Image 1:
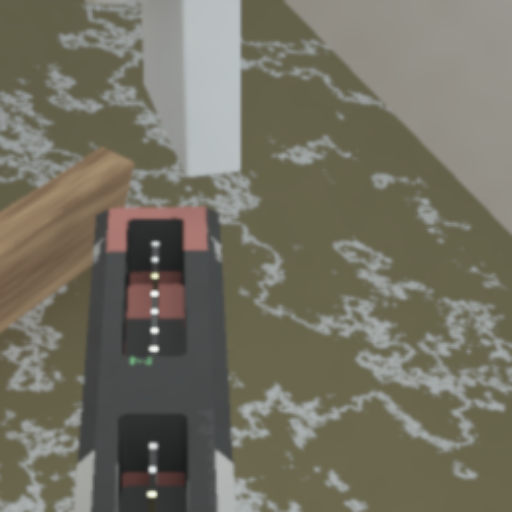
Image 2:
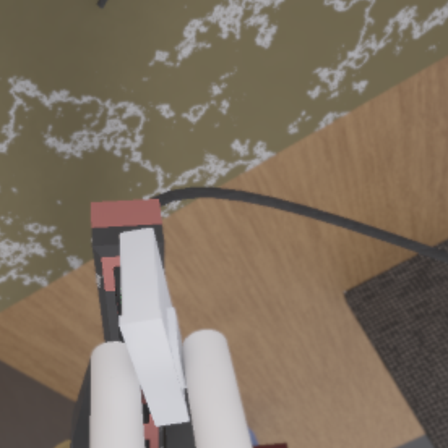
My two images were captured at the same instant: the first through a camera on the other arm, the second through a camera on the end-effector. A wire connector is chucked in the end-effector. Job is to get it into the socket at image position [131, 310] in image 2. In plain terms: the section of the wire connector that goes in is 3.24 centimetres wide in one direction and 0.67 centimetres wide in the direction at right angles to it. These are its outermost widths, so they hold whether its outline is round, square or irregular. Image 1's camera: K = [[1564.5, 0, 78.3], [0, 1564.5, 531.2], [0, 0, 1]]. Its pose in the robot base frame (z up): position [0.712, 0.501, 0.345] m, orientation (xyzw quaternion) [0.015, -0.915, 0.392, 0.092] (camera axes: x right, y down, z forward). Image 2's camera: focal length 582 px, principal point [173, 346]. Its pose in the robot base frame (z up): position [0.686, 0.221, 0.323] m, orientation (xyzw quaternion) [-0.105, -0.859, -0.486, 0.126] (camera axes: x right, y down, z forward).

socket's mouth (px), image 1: [154, 282]
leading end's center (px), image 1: [189, 125]
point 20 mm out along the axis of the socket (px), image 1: [152, 129]
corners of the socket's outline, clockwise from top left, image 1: [126, 218], [184, 217], [186, 356], [121, 357]
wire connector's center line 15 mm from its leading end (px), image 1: [186, 8]
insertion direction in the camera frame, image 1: [0.04, 0.78, 0.63]
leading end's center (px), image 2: [151, 286]
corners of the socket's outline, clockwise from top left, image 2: [112, 266], [144, 264], [147, 347], [120, 349]
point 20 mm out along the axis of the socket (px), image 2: [136, 376]
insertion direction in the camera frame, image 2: [-0.10, -0.81, 0.58]
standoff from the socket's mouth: 10.8 mm
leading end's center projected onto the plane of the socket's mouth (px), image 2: [147, 251]
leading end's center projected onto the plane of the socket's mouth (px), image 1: [189, 202]

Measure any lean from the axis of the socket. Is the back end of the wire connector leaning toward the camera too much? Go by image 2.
Yes

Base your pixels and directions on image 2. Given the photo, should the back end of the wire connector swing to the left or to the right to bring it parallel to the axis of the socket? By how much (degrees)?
right, 1°

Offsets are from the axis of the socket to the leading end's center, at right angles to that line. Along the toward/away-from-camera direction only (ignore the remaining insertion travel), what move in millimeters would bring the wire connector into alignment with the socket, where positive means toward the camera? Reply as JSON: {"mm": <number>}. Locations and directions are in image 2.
{"mm": -20.6}

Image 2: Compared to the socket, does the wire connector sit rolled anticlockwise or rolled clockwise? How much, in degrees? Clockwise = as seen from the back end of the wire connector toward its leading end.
anticlockwise, 10°

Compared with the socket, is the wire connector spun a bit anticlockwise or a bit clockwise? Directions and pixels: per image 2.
anticlockwise

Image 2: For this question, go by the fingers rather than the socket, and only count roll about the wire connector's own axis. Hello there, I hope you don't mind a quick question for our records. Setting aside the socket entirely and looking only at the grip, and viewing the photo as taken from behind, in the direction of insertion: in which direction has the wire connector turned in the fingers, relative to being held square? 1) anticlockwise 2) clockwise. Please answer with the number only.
1

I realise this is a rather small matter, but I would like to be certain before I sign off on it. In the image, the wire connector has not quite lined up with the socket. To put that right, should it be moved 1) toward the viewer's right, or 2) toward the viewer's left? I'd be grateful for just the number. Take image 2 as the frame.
2
